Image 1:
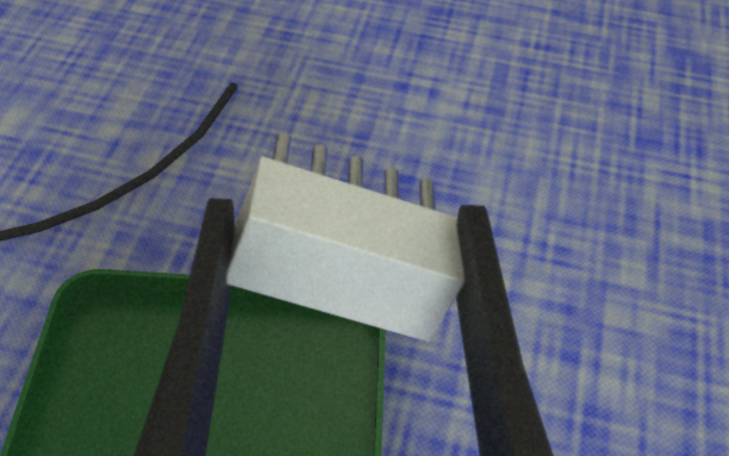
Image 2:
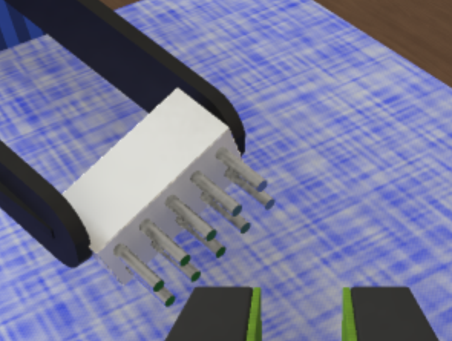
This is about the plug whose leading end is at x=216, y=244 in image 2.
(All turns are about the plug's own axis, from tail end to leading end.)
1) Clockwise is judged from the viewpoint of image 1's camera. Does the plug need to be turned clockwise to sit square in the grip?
No
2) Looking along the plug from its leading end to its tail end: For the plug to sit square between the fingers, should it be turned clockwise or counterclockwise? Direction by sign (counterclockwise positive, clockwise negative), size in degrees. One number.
-18
